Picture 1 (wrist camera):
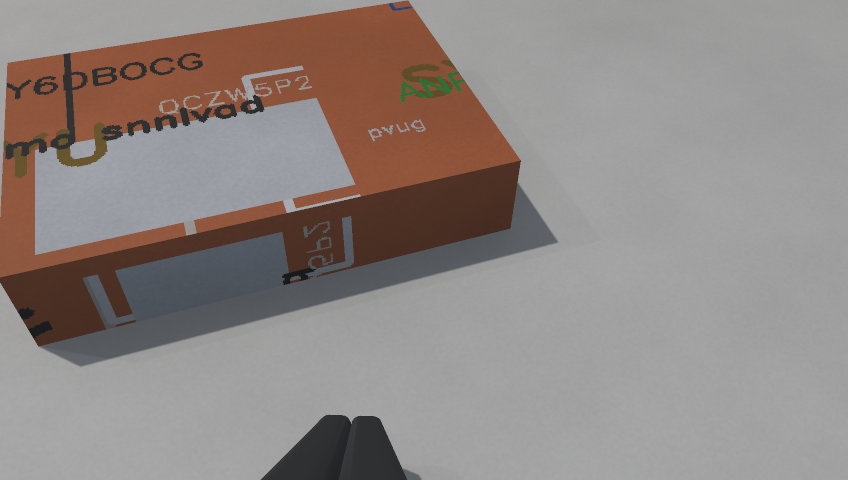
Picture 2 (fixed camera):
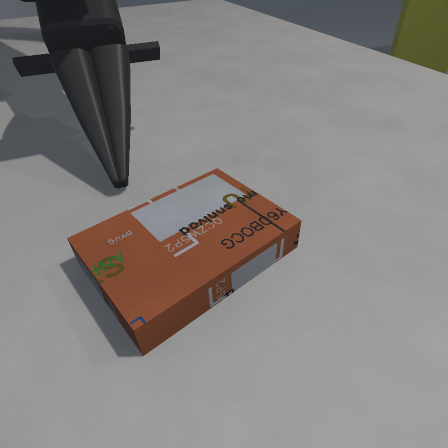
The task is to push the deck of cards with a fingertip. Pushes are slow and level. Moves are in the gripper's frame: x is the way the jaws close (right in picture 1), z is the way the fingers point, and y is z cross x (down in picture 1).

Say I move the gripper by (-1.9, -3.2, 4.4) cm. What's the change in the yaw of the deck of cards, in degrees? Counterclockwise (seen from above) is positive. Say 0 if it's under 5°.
0

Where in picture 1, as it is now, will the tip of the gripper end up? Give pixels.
(283, 205)
